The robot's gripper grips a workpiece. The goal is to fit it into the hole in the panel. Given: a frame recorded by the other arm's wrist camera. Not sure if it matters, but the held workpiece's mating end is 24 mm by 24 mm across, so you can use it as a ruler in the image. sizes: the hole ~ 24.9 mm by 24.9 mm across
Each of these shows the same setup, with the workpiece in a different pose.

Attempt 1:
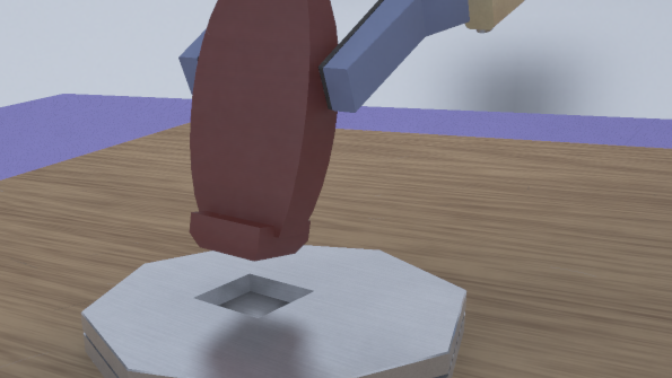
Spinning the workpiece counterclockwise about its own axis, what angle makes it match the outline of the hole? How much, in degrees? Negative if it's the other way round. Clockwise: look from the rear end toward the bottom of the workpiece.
-4

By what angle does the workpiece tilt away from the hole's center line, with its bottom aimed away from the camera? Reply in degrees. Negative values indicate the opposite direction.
-7

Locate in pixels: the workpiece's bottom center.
(247, 250)

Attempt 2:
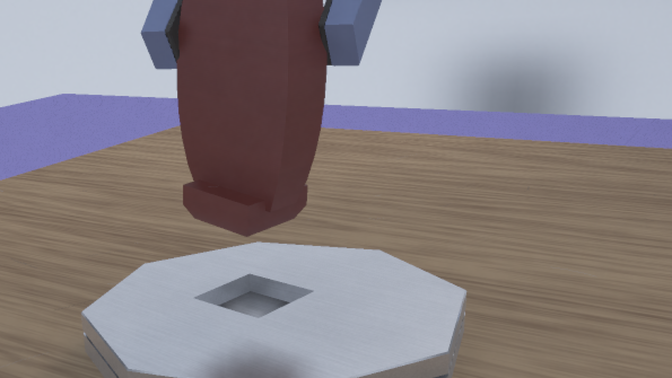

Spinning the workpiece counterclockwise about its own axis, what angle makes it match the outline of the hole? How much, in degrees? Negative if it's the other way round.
1

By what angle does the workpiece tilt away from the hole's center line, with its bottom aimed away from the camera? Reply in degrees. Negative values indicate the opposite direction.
4

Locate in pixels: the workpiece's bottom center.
(244, 218)

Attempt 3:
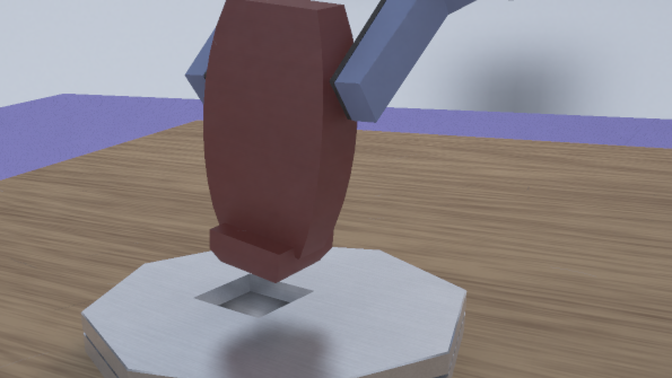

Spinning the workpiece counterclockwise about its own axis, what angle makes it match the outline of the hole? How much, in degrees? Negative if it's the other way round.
-1

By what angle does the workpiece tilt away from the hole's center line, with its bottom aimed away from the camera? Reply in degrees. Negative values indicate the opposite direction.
6

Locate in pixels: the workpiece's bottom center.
(270, 261)

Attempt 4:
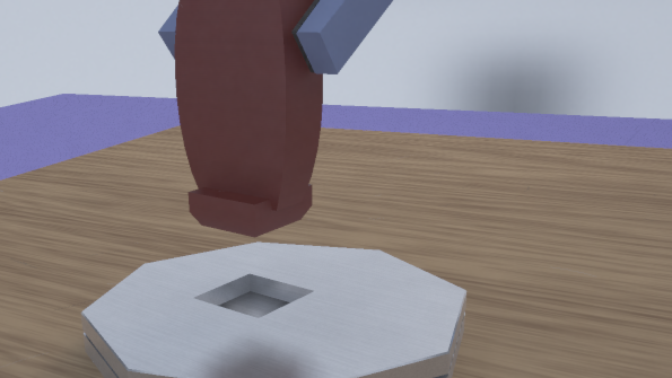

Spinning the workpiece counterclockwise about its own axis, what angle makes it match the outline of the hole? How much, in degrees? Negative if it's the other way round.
0

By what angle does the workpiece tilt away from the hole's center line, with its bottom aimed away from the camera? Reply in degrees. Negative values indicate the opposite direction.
0

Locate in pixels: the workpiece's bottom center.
(251, 222)

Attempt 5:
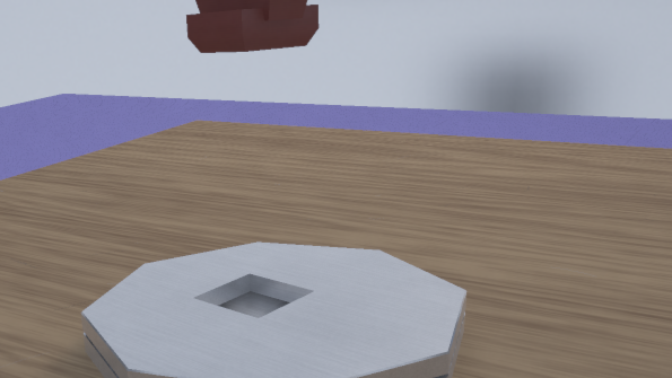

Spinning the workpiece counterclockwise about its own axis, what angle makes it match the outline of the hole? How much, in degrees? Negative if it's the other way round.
11

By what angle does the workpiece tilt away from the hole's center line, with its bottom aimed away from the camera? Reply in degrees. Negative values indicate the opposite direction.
-4

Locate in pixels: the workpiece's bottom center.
(252, 49)

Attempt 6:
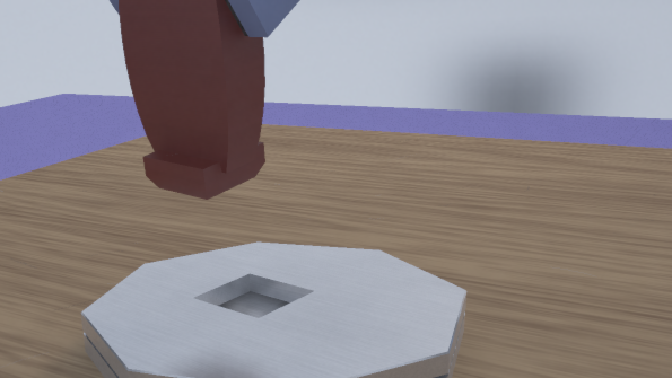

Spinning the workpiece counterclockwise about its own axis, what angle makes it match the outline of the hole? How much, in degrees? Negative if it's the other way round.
1

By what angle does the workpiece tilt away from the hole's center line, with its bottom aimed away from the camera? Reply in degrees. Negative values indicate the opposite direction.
6

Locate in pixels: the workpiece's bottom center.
(206, 182)

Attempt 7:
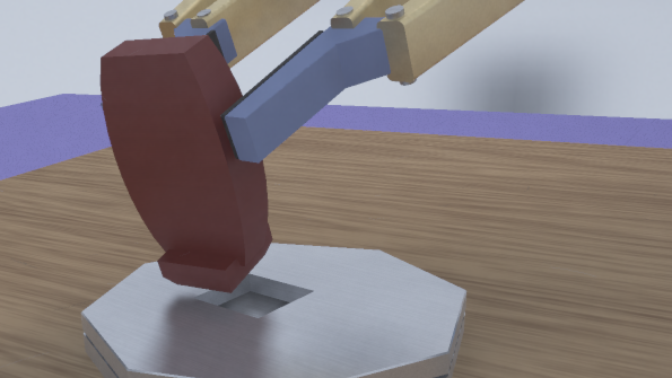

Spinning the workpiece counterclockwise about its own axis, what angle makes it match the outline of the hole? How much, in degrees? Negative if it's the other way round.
-8

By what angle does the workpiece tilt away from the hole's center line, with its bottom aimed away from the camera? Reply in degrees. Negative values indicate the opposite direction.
13

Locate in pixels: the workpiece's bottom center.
(221, 269)
